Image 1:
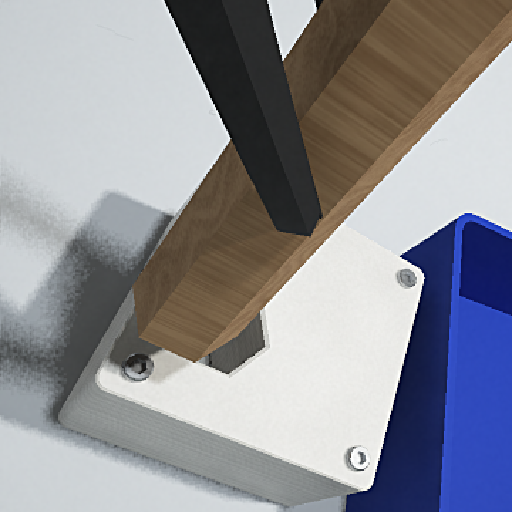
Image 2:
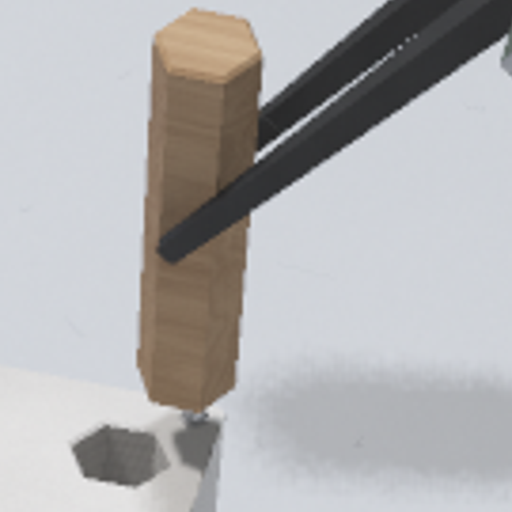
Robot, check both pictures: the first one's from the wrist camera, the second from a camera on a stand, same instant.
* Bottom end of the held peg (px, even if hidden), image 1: [184, 314]
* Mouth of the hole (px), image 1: [223, 325]
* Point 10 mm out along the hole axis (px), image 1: [242, 310]
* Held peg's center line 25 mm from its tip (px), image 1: [248, 234]
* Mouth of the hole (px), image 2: [121, 453]
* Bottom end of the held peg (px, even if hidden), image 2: [185, 378]
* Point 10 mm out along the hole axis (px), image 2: [124, 411]
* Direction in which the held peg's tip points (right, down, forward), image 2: [0.03, 0.66, 0.75]
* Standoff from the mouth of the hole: 14.5 mm
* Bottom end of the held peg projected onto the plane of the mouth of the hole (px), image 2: [180, 439]
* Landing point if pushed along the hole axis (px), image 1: [159, 337]

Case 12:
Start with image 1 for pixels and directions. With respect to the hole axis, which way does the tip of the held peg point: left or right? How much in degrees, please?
1.5° left

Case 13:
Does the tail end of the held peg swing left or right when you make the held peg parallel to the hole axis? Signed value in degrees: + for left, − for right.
1.5

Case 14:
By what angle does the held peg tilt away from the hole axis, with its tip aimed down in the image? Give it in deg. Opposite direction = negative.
11.8

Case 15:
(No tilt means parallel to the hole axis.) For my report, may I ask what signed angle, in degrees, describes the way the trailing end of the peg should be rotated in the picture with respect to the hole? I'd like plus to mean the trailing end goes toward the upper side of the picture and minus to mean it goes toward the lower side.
-11.8°

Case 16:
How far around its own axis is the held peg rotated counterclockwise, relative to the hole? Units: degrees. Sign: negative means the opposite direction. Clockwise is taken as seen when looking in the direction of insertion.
-1.5

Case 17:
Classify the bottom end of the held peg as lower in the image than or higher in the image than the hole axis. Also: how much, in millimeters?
5.1 mm lower

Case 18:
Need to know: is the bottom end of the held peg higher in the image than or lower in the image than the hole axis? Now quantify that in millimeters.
5.1 mm lower

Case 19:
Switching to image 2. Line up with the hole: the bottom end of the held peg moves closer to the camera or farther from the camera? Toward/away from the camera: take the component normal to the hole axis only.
Closer

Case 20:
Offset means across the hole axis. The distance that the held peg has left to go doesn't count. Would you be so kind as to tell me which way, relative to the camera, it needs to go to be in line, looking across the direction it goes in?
Toward the camera
